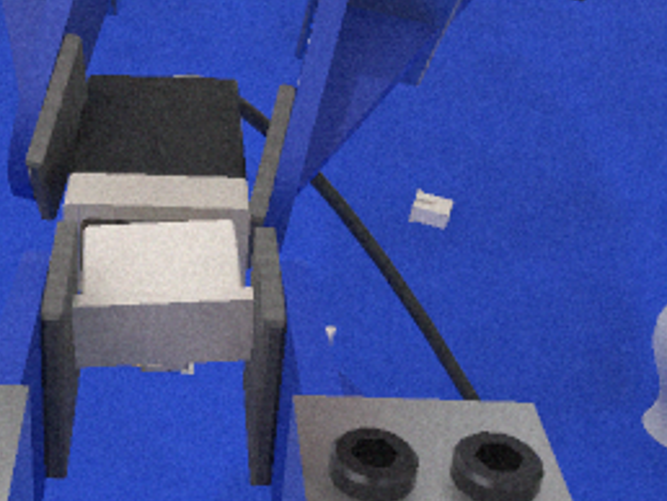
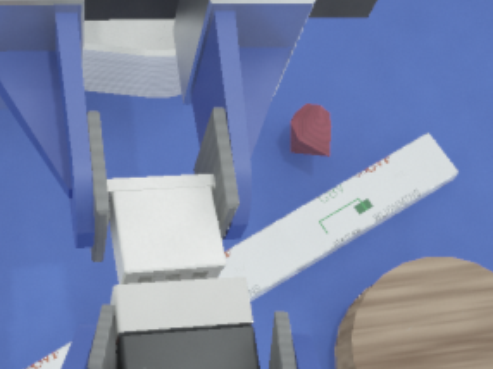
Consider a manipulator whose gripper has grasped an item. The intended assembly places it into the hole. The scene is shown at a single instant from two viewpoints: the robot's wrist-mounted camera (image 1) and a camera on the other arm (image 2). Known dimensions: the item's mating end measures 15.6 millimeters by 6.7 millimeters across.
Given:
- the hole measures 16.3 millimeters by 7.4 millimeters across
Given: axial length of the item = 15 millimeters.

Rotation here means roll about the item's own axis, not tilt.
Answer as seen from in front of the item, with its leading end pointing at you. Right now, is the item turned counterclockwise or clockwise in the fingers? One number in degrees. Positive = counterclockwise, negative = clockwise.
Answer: -4
